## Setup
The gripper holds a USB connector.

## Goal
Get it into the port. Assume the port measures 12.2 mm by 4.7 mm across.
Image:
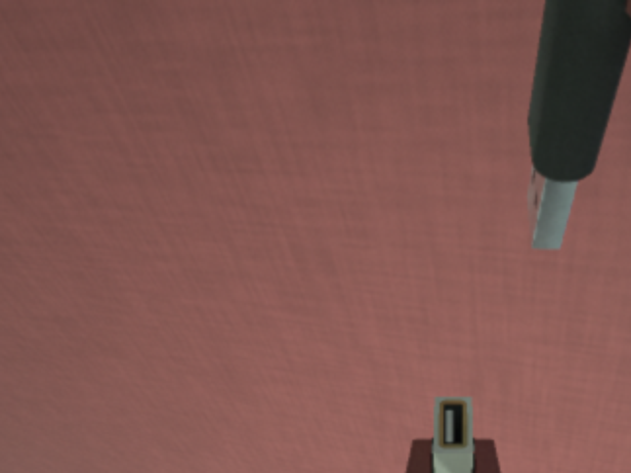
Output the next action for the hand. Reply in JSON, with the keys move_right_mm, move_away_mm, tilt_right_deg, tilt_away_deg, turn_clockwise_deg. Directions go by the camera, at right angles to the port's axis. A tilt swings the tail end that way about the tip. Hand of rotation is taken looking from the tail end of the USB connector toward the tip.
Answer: {"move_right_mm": -13.8, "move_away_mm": -4.3, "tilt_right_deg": -2, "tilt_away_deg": 6, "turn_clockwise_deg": 0}
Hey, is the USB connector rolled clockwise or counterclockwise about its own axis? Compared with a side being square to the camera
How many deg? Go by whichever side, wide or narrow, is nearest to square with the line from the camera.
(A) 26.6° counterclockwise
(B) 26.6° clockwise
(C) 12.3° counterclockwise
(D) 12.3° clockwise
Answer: C
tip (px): (542, 222)
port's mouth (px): (453, 423)
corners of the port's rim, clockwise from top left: (443, 403), (462, 403), (463, 444), (443, 444)
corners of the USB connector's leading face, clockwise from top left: (526, 196), (554, 197), (560, 250), (530, 249)
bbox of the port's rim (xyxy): [443, 403, 463, 444]
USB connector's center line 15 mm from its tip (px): (564, 121)
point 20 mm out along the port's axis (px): (453, 365)
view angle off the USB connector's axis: 52.4°
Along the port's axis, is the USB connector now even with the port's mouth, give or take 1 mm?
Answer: no
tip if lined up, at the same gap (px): (453, 234)
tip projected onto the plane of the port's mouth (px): (511, 414)
